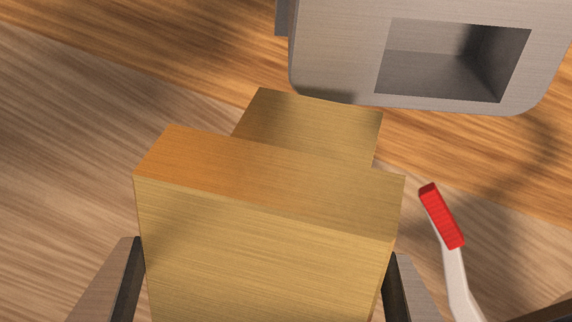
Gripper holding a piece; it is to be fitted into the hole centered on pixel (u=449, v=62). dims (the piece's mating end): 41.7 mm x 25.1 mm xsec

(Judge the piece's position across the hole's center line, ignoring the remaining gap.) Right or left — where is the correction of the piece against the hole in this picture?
Right

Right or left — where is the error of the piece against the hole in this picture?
Left

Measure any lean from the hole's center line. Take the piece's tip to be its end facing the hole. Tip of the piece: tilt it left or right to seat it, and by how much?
Left by 13°

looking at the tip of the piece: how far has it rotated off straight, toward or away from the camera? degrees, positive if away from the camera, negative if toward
+7°

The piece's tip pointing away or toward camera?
away

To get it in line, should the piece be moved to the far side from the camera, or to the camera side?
To the camera side, 5 mm.
